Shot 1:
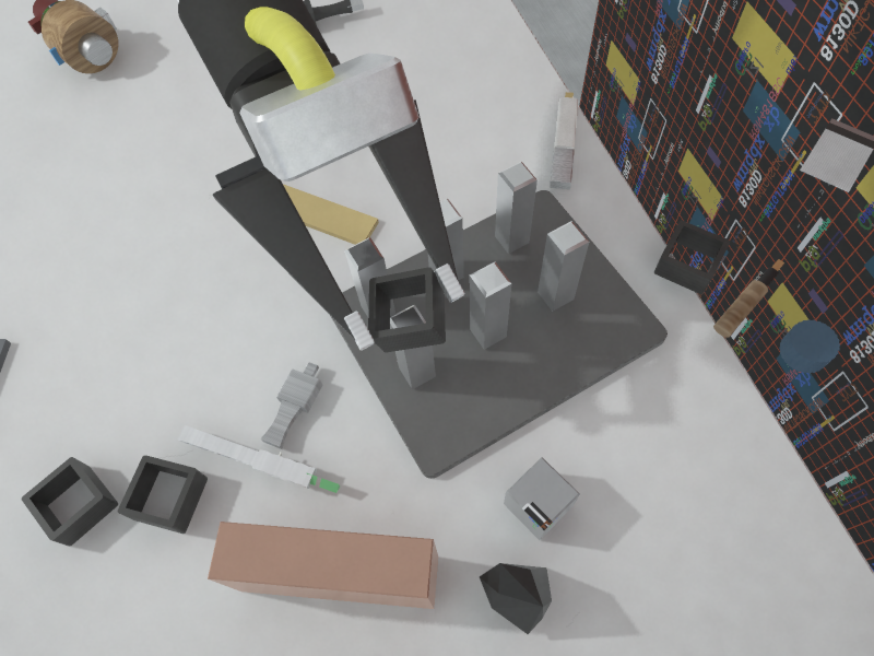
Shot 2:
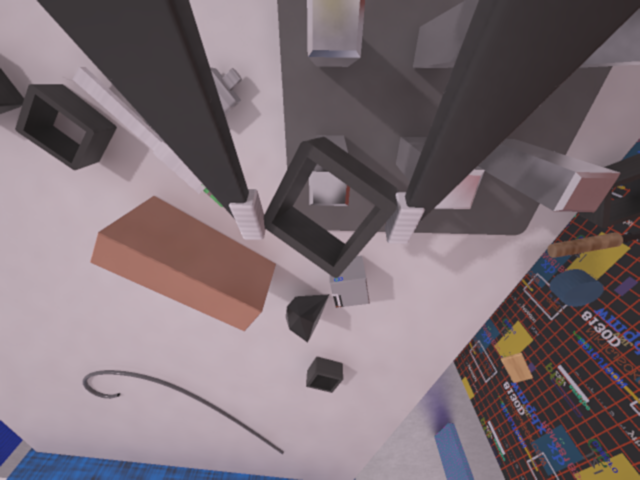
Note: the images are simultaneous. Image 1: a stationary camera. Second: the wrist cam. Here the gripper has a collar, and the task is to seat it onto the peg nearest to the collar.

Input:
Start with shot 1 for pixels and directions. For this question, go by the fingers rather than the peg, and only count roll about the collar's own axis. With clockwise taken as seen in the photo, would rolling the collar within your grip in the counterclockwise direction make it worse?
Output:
No
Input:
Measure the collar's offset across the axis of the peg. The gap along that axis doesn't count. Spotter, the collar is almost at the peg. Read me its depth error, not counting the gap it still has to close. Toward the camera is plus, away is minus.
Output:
+1.2 mm
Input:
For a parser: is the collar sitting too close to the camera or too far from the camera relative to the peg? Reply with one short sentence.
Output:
It is too close to the camera.
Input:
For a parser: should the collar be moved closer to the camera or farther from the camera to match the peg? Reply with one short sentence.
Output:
It should be moved farther from the camera.
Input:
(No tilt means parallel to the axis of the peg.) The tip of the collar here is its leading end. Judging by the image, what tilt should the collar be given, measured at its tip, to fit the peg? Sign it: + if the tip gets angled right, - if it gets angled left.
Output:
-17°
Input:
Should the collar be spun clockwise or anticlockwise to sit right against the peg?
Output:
anticlockwise
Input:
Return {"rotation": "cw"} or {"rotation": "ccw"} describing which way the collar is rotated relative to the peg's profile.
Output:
{"rotation": "cw"}
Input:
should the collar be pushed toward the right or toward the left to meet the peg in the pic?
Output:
toward the left
